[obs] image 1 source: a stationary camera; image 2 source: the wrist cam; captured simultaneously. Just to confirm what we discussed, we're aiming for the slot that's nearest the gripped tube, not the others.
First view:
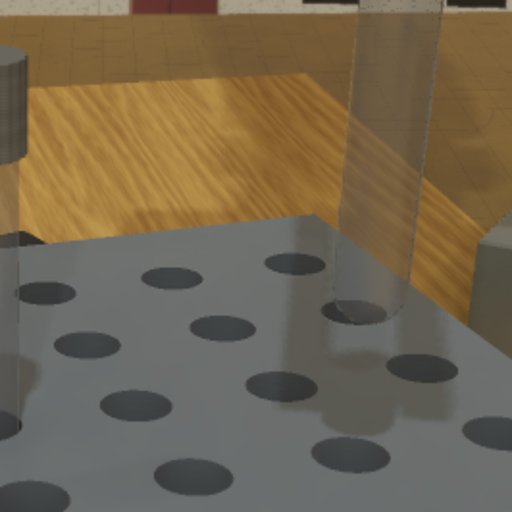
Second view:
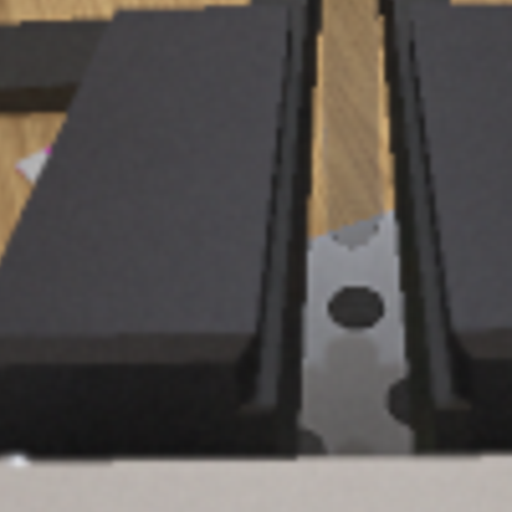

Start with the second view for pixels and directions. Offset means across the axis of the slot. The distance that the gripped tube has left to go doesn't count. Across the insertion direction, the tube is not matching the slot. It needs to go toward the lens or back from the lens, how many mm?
Back from the lens, 3.3 mm.
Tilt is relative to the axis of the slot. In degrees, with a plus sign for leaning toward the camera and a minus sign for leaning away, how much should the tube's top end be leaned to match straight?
+9.5°
